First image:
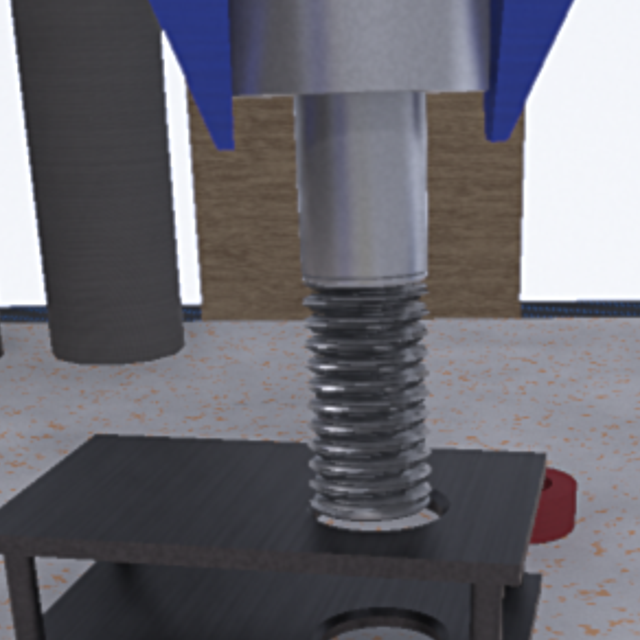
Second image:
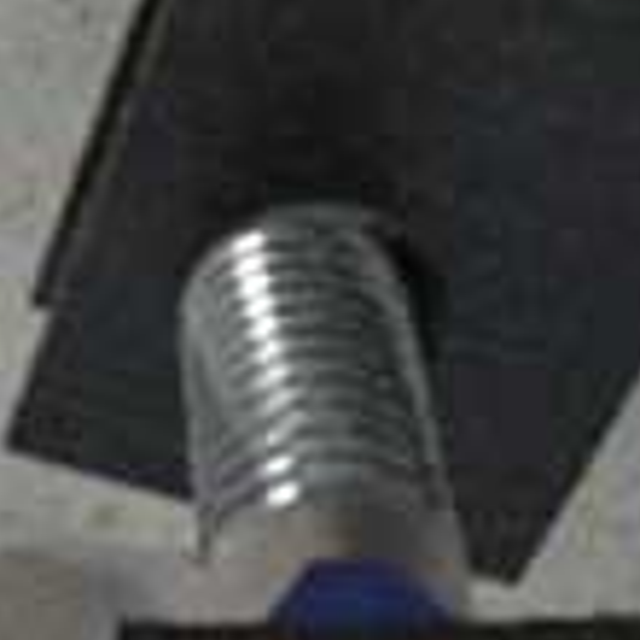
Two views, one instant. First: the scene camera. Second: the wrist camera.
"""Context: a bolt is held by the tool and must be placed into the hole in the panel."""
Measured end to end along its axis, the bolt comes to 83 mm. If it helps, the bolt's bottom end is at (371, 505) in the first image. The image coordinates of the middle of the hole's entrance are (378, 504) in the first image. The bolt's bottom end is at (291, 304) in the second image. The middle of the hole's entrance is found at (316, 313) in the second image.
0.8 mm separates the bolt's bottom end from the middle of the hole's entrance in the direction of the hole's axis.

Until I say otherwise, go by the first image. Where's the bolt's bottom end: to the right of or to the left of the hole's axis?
Left
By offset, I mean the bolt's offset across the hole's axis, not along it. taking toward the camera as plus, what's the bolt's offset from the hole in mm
+2.5 mm
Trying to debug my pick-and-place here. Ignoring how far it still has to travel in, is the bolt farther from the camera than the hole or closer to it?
Closer
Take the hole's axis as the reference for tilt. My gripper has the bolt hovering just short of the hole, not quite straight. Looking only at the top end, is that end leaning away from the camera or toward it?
Away from the camera.
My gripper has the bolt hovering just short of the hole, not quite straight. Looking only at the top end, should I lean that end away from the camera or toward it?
Toward the camera.
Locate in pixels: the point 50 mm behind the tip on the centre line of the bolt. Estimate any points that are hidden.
(362, 184)
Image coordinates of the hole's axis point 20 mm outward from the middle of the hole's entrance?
(376, 385)
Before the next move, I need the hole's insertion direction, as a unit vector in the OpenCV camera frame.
[0.02, 0.91, 0.42]
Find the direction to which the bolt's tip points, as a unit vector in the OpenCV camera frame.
[0.02, 0.93, 0.36]
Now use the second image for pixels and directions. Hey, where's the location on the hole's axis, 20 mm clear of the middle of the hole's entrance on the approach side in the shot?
(324, 455)
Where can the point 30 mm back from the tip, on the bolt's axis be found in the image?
(325, 530)
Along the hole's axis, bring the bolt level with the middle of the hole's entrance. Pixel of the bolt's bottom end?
(291, 299)
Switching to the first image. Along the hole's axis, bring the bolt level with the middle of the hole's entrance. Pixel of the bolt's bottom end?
(371, 509)
